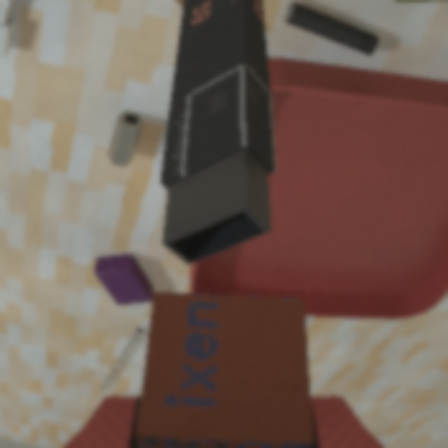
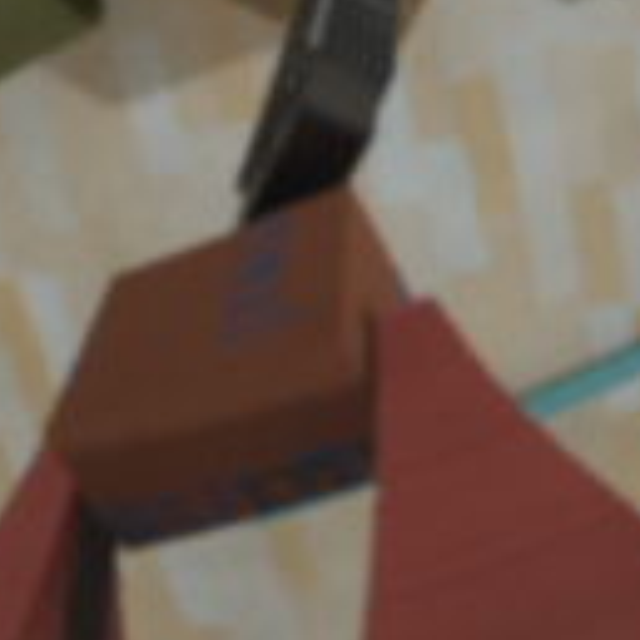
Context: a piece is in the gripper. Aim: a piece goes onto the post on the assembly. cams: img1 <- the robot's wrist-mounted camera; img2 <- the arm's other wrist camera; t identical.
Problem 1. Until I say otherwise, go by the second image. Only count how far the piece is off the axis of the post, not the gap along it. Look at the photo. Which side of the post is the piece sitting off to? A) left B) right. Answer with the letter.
A

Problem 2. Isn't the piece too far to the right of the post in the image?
No

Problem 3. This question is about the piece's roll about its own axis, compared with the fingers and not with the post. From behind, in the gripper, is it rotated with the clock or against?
with

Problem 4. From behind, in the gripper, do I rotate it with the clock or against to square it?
against

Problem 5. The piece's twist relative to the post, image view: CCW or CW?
CW

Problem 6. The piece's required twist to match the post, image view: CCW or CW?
CCW

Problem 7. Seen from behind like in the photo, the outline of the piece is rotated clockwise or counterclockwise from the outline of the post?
clockwise

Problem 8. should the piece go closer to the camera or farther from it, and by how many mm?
closer to the camera, 2 mm

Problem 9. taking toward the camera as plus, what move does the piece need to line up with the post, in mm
+2 mm

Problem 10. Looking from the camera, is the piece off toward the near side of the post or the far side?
Far side
